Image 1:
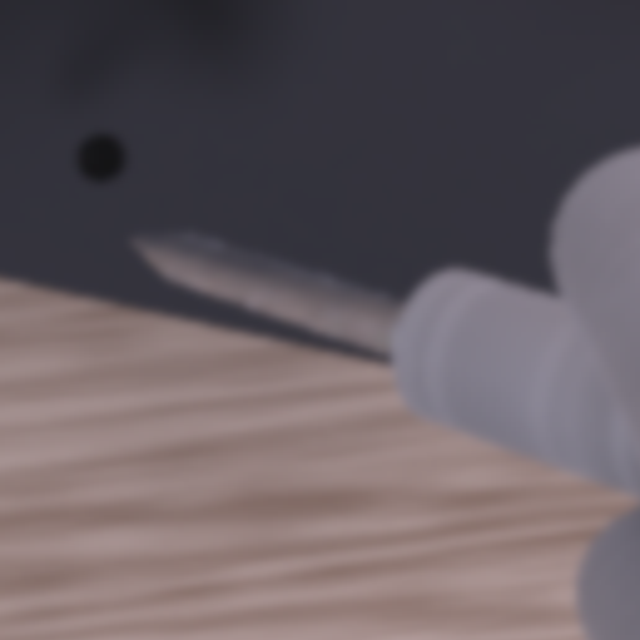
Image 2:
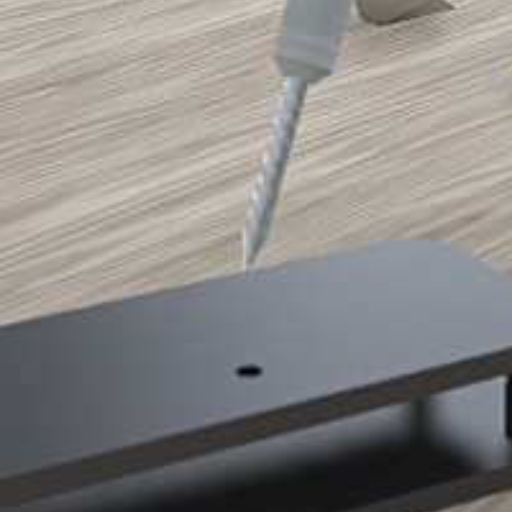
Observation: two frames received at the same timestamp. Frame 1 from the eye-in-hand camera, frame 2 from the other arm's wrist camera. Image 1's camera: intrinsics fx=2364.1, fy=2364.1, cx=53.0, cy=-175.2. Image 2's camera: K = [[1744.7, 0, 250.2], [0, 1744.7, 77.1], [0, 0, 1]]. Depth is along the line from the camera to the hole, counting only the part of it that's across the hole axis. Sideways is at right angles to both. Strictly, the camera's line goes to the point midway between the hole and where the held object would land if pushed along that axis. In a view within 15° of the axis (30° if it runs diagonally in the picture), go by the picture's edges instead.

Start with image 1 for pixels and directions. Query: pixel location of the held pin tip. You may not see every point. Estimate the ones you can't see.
[134, 241]
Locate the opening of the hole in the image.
[101, 157]
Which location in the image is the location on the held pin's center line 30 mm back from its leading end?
[508, 365]
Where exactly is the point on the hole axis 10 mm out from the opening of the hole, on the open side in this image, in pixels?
[129, 212]
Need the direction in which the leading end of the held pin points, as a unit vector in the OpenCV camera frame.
[-0.61, -0.07, 0.79]
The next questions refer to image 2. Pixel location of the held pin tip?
[245, 270]
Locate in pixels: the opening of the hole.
[249, 371]
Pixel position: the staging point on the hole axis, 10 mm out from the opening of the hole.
[246, 297]
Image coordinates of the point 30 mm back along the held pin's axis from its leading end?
[311, 31]
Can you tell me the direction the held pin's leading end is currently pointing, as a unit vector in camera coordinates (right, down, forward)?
[-0.27, 0.96, -0.10]
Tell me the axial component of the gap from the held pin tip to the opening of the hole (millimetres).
14 mm
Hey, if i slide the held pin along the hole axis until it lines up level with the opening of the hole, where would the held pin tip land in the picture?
[248, 373]
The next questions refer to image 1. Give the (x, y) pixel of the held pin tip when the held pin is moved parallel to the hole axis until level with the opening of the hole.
[95, 163]
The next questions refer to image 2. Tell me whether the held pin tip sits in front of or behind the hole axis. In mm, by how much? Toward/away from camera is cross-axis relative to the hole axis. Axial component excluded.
In front, 1 mm
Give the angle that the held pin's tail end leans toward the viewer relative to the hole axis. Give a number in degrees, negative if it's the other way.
-24
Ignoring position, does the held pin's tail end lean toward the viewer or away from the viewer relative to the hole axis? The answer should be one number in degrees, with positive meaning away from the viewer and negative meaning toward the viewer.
+24
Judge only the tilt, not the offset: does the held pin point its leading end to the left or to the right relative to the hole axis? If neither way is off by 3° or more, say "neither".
Left
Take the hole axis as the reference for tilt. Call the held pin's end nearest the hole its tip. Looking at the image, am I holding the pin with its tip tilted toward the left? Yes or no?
Yes
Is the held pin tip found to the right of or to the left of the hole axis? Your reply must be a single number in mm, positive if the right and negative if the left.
0
